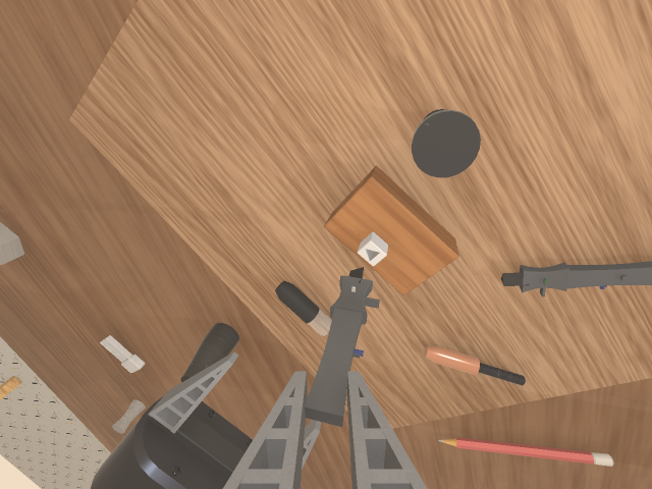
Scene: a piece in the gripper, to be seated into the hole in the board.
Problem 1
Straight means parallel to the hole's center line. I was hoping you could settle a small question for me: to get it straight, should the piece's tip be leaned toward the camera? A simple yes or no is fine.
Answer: No

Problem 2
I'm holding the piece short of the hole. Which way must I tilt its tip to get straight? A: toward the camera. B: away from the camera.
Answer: B

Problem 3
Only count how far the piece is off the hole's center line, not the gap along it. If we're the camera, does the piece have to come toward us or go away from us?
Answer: toward us

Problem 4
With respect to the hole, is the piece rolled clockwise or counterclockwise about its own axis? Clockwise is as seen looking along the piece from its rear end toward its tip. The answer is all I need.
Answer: counterclockwise

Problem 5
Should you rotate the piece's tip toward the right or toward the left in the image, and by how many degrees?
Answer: Toward the right, 2°

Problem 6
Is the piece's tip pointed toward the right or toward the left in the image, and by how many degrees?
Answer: Toward the left, 2°

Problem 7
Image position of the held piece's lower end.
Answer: (358, 271)

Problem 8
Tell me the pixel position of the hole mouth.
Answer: (371, 254)

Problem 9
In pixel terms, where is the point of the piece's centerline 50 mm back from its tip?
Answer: (337, 359)

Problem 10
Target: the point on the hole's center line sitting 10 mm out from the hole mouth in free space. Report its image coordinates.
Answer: (368, 265)

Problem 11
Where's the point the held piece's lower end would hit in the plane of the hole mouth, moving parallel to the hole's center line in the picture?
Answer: (362, 260)
